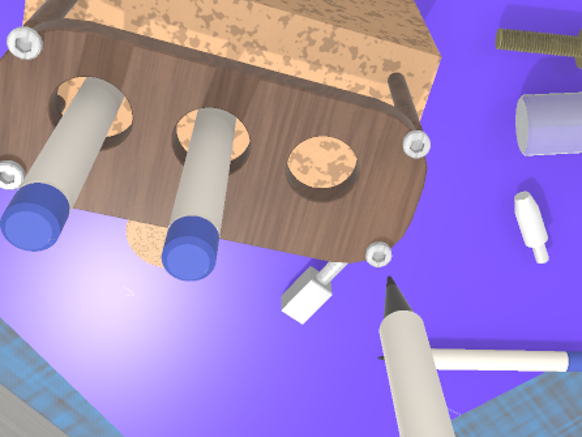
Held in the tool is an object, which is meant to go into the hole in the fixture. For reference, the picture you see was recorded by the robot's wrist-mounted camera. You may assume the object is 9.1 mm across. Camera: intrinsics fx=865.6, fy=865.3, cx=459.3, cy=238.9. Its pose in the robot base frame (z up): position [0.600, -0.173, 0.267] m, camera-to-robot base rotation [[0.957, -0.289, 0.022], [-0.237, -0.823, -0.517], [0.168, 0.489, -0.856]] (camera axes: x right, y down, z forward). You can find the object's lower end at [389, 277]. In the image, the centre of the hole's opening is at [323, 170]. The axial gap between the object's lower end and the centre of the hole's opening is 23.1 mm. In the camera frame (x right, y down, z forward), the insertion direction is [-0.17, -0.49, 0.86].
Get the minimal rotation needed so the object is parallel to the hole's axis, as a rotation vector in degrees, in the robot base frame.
[0, -2, 0]
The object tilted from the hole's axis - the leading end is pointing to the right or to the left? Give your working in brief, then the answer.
Leading end at [389, 277]
50 mm back along its center line: [425, 428]
If it were straight, that would be at [417, 430]
The difference has a component of 7.9 px to the right
At about 5.81 px/mm, that's 7.9 / 5.81 = 1.4 mm
Its rear end leans asin(1.4 / 50) = 2° that way, so its leading end points to the left
Final answer: left
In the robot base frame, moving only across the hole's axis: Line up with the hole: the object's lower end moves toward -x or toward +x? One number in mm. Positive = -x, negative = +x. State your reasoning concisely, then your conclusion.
Move to the right ≈ -11.5 mm, along [0.98, -0.18, 0.00]
Move further from the camera ≈ -17.2 mm, along [-0.18, -0.98, 0.00]
x: -11.5 × 0.98 + -17.2 × -0.18 = -8.2 mm
Final answer: 8.2
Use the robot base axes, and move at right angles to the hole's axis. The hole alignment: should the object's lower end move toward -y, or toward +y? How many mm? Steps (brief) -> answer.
Move to the right ≈ -11.5 mm, along [0.98, -0.18, 0.00]
Move further from the camera ≈ -17.2 mm, along [-0.18, -0.98, 0.00]
y: -11.5 × -0.18 + -17.2 × -0.98 = 18.9 mm
Final answer: 18.9 mm +y
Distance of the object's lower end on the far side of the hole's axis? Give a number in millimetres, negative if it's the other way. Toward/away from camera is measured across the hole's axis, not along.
17.2
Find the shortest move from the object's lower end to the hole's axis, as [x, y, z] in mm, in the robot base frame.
[-8.2, 19.0, 0.0]
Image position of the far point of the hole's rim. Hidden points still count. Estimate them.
[327, 201]
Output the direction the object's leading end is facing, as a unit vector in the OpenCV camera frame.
[-0.19, -0.49, 0.85]
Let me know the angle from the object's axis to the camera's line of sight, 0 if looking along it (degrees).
33
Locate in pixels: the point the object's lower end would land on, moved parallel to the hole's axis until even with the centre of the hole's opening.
[380, 227]
